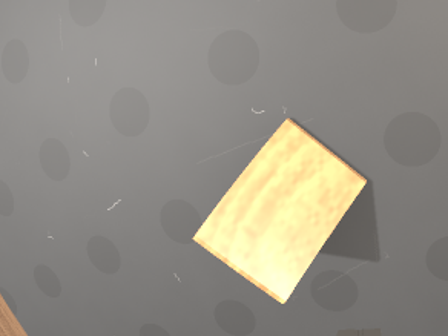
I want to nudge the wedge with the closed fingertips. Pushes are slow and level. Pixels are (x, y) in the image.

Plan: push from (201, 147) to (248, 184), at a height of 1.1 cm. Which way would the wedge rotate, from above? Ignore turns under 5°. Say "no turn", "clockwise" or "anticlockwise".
no turn

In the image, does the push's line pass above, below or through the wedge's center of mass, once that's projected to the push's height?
Through it

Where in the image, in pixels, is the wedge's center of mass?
(279, 212)

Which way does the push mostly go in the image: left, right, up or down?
right
